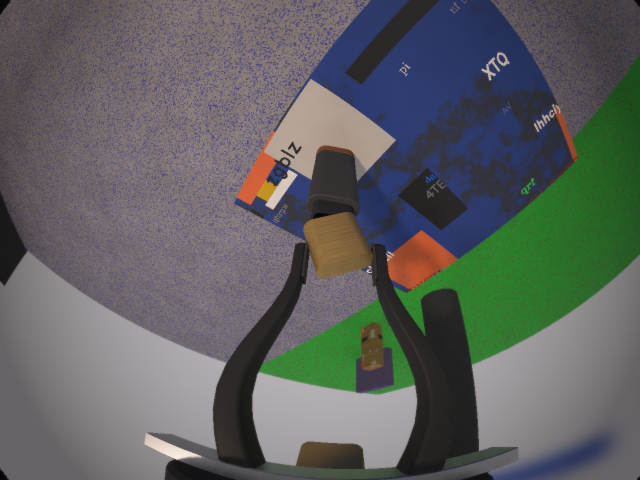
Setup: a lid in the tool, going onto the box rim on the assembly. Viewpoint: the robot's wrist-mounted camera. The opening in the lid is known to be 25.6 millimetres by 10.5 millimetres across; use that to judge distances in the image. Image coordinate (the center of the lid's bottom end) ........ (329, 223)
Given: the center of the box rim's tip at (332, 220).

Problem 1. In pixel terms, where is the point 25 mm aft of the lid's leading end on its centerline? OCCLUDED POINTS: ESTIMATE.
(344, 262)

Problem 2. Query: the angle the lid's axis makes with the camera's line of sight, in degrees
50°

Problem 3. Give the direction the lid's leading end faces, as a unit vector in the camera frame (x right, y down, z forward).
[-0.26, -0.76, 0.60]

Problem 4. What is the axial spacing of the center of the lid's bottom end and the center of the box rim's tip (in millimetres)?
4.6 mm

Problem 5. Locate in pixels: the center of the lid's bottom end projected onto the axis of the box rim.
(332, 226)

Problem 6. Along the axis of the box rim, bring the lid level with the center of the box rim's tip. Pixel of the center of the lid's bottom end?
(329, 218)

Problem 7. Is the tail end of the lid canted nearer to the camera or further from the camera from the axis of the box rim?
further

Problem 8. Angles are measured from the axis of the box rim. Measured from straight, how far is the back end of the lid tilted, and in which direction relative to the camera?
7°, away from the camera

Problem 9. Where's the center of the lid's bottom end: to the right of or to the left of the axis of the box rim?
left

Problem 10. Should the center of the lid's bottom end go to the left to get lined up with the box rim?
no

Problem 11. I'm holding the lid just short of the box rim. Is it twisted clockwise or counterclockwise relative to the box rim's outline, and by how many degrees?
Counterclockwise, 12 degrees.

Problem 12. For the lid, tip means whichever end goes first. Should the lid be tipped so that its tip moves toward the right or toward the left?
Its tip should move toward the right.

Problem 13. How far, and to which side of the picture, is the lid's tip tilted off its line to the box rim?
19° to the left

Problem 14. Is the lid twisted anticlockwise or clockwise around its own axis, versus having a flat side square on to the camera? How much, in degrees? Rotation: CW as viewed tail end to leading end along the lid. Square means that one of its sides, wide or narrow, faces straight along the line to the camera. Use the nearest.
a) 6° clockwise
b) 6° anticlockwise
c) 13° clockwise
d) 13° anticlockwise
c
